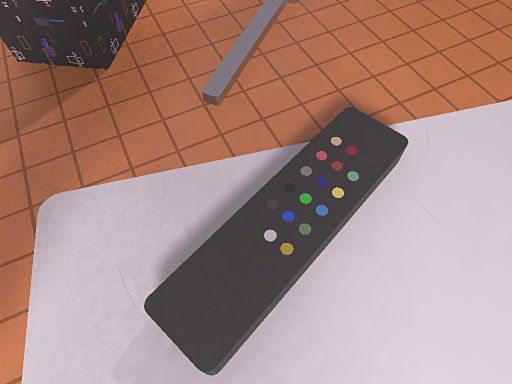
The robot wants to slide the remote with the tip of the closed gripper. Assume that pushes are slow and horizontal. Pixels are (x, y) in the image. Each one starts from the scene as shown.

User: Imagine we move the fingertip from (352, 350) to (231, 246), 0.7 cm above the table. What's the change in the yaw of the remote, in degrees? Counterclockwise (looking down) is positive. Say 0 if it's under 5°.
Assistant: -32

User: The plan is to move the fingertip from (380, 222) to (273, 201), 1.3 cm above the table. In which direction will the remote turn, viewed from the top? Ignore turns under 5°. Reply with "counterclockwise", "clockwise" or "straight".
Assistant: counterclockwise

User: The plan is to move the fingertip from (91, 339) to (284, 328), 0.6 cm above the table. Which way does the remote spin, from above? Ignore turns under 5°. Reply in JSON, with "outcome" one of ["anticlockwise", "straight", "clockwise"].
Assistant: {"outcome": "anticlockwise"}
